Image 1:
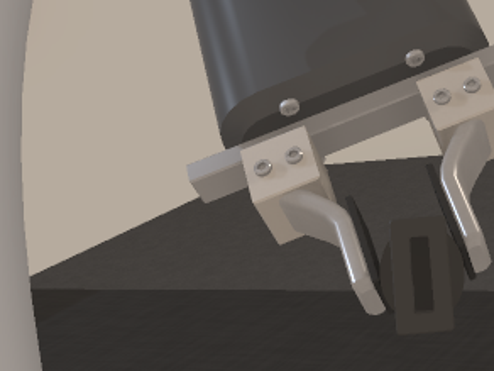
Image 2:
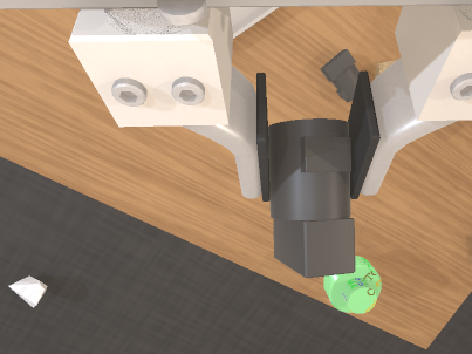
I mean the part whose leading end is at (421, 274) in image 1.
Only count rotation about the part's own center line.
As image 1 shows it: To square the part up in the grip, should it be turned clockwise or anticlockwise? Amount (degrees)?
anticlockwise, 17 deg
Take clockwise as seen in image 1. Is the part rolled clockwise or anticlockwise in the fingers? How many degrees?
clockwise, 17 deg
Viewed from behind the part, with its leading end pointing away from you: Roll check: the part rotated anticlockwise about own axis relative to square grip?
yes
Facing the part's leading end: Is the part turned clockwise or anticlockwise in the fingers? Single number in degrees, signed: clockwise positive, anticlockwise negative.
17
